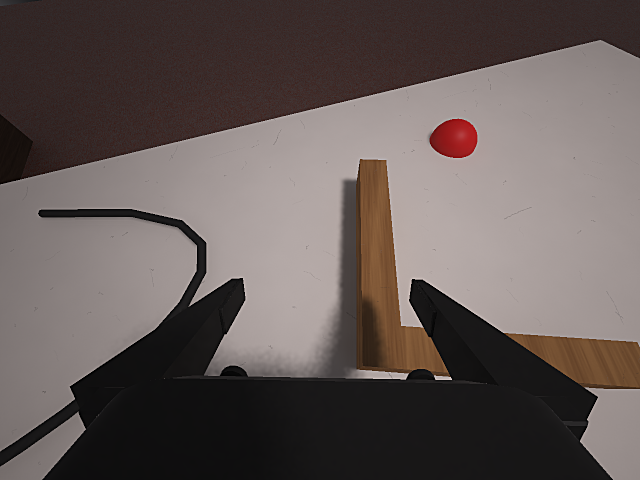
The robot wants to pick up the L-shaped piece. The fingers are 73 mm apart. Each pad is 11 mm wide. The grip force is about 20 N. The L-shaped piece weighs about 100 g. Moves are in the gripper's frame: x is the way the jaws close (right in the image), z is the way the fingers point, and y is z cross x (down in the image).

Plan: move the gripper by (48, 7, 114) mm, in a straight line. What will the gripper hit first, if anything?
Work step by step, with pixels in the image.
Path of the gripper's tip: (326, 289) to (381, 229)
Height above the table: 66 mm to -13 mm
After 94 mm, the body of the gripper hits the L-shaped piece at (361, 307).
Answer: The L-shaped piece
